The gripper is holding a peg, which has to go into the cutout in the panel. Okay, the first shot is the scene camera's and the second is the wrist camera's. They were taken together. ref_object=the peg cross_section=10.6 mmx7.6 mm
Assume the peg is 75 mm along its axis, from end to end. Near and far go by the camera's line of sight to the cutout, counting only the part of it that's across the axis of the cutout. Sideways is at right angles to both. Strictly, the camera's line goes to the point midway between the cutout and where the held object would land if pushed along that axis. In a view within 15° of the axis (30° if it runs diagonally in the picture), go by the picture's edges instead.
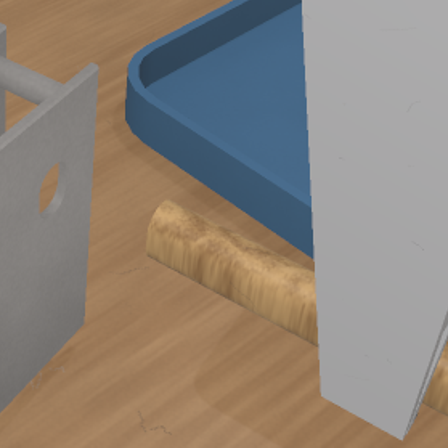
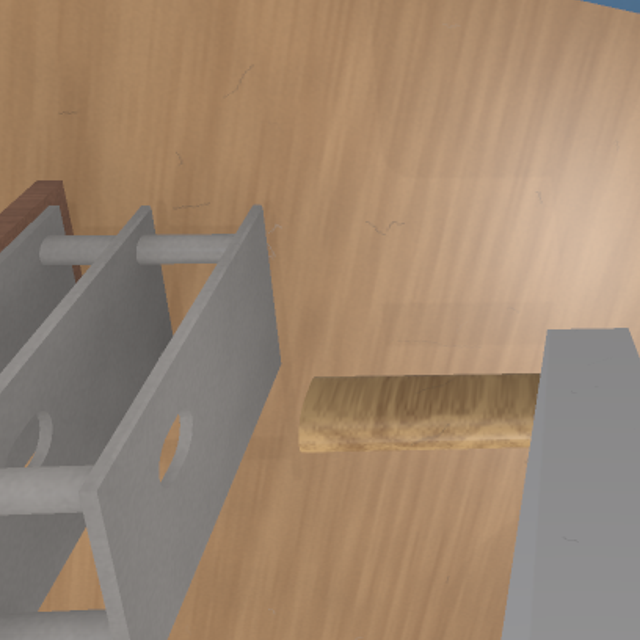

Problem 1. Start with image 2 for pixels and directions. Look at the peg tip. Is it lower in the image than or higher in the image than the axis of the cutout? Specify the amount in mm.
3.7 mm higher
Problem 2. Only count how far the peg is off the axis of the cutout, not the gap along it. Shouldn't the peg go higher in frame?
No
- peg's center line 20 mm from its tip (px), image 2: x=455, y=411
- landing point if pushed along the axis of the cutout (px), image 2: x=175, y=417
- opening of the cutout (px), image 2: x=176, y=447
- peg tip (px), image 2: x=309, y=413
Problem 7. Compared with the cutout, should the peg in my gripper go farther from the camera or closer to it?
It should go farther from the camera.
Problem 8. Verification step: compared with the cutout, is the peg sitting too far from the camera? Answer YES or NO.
NO
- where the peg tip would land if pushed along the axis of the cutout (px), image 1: x=67, y=181
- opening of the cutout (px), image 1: x=53, y=190
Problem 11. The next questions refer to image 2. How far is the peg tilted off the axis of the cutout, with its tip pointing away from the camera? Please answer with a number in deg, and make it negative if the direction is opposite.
0
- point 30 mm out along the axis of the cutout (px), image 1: x=213, y=273
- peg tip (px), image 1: x=159, y=228
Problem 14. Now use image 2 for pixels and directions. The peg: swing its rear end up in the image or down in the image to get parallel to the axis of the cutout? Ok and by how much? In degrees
0°
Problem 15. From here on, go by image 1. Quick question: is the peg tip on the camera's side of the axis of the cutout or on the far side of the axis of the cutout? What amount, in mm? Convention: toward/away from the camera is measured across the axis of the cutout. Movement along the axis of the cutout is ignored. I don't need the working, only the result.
3.6 mm to the far side
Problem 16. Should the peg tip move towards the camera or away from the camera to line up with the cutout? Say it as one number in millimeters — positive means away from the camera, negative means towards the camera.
-3.6
